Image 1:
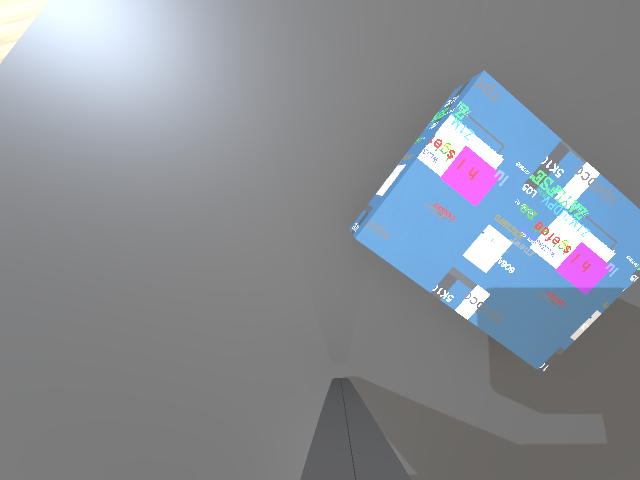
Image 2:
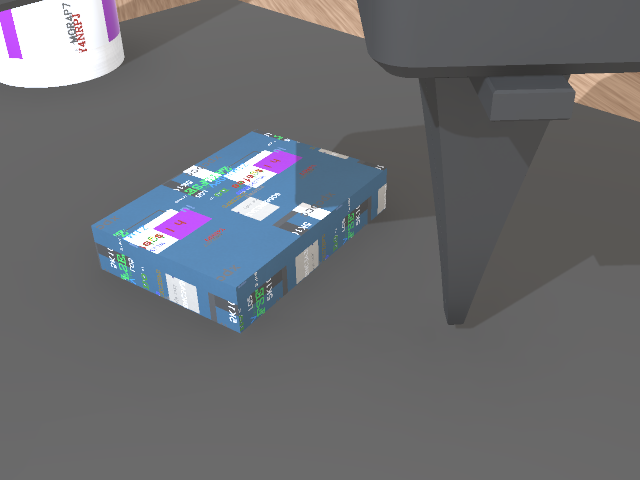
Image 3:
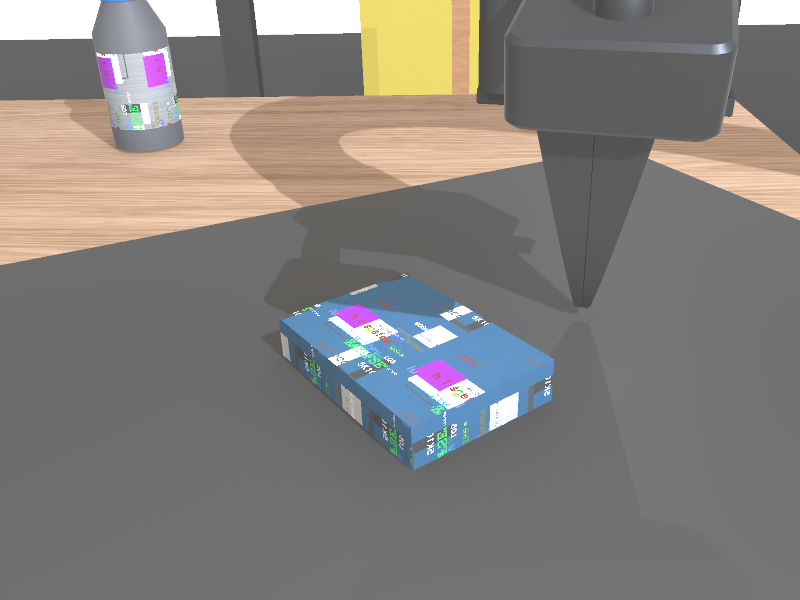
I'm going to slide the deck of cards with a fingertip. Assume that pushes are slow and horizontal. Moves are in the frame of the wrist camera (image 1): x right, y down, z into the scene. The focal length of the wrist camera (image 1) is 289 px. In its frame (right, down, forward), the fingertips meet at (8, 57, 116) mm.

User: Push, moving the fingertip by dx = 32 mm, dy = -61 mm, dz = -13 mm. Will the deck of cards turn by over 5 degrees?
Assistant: Yes.

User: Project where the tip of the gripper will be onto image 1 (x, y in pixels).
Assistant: (433, 227)

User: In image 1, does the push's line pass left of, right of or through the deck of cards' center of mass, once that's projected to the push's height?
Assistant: Left of it

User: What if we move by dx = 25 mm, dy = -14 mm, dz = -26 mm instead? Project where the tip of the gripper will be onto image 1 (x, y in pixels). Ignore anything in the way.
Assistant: (427, 377)
